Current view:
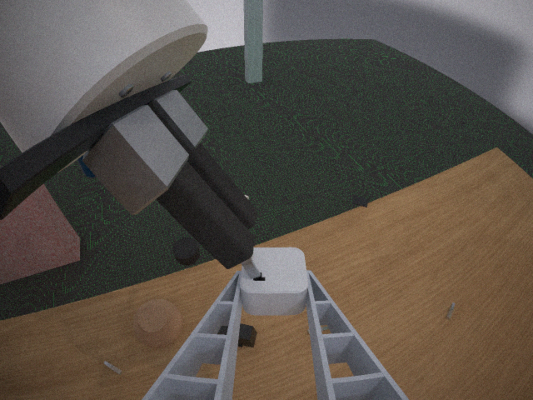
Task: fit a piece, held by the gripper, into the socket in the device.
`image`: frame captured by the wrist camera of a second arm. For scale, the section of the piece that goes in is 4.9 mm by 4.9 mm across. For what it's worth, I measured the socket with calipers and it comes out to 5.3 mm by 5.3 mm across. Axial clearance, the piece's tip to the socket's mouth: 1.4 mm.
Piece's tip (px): [255, 274]
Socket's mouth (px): [259, 276]
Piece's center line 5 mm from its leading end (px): [251, 266]
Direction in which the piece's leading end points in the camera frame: [0.37, 0.83, 0.41]
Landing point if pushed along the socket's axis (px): [256, 276]
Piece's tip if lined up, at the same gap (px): [259, 274]
